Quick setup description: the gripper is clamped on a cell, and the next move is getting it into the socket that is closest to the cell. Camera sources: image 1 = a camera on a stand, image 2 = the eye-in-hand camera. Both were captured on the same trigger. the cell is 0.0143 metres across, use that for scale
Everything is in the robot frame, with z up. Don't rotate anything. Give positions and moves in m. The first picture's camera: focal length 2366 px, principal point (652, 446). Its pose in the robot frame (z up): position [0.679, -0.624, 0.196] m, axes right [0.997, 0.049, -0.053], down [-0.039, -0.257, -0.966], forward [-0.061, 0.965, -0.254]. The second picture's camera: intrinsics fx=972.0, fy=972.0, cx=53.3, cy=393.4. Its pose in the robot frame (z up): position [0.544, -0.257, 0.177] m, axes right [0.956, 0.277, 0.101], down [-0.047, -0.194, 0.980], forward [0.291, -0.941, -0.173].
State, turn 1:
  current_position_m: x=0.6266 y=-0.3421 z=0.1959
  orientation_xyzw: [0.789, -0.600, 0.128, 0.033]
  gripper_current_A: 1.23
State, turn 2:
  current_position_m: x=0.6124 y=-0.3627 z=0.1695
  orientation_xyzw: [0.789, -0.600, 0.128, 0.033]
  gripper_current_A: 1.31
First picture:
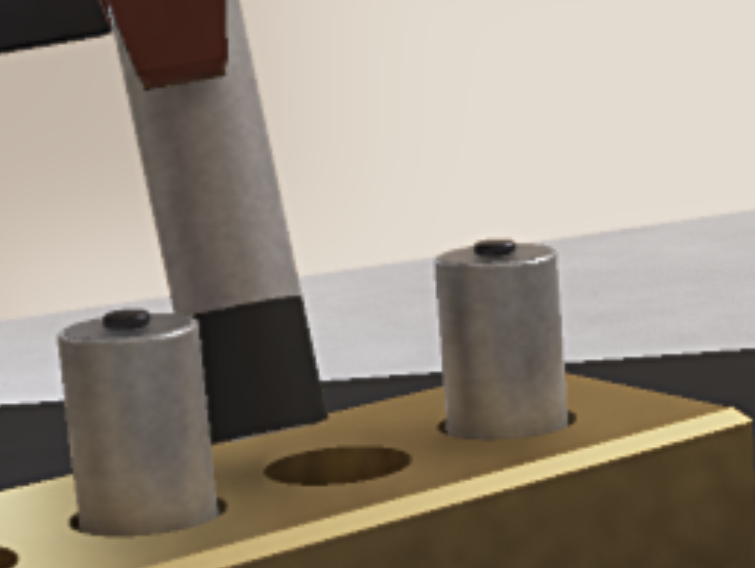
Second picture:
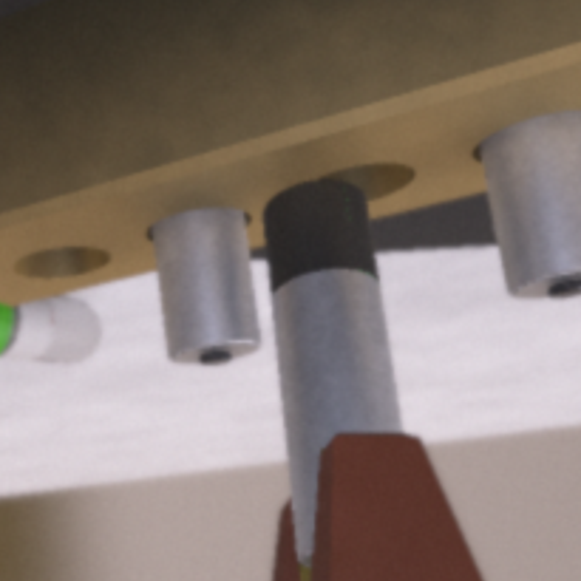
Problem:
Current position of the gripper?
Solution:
x=0.6124 y=-0.3627 z=0.1695
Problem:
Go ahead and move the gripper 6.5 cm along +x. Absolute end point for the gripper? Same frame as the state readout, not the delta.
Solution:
x=0.6774 y=-0.3627 z=0.1695
